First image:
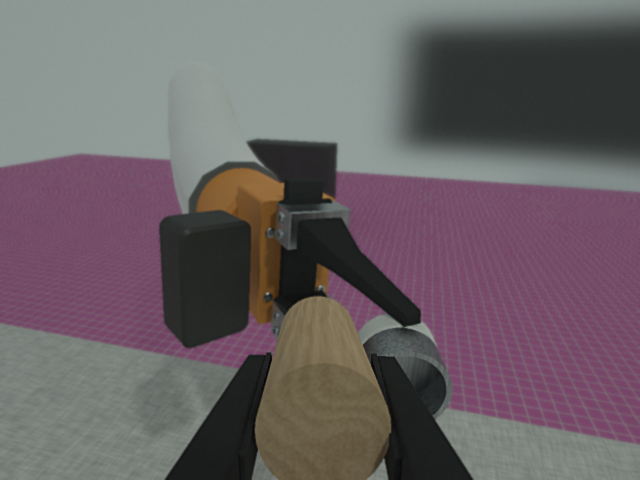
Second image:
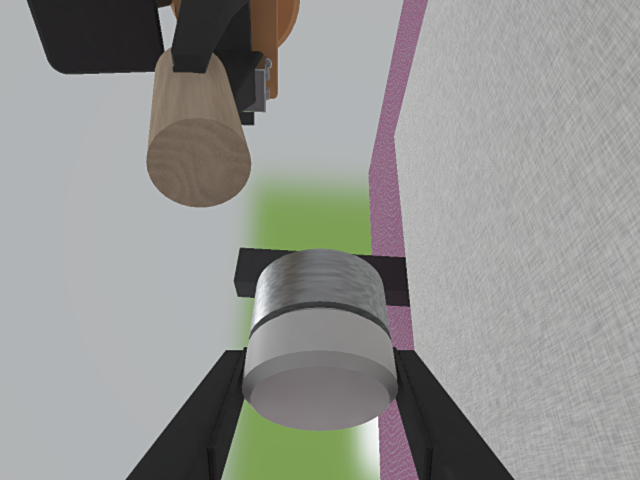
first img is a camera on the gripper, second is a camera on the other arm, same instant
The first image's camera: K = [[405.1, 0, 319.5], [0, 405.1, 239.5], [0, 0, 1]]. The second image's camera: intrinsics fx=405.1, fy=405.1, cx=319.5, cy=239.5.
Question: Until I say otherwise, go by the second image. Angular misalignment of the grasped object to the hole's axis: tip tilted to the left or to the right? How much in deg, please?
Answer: Right, 15°

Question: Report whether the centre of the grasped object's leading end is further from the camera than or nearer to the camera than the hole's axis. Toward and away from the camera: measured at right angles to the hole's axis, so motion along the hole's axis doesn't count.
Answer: Nearer

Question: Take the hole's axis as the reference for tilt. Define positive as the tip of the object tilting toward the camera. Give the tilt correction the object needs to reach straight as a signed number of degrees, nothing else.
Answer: -5

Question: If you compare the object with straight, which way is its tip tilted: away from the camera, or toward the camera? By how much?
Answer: Toward the camera, 5 degrees

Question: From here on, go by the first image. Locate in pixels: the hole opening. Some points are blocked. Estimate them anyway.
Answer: [404, 391]

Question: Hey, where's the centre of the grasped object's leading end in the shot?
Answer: [317, 333]

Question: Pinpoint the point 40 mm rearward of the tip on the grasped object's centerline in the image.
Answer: [322, 407]

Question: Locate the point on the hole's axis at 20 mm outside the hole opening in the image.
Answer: [418, 447]

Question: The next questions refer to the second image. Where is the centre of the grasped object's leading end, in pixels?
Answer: [200, 166]

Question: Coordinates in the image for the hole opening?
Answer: [320, 293]

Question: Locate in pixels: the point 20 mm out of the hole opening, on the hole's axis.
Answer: [320, 232]

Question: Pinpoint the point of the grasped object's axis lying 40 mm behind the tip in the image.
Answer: [193, 89]

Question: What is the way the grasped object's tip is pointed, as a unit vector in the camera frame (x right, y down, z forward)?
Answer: [0.27, 0.63, -0.73]

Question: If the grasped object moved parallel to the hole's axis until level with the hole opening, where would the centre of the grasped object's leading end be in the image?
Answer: [189, 194]

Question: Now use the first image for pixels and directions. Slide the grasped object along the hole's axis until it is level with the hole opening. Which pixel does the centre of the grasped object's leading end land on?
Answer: [319, 316]

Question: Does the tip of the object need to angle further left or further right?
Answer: Further right

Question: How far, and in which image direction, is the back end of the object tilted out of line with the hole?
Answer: 5° to the right

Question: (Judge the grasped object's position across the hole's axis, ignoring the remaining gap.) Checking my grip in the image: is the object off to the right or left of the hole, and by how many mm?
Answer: Left, 21 mm
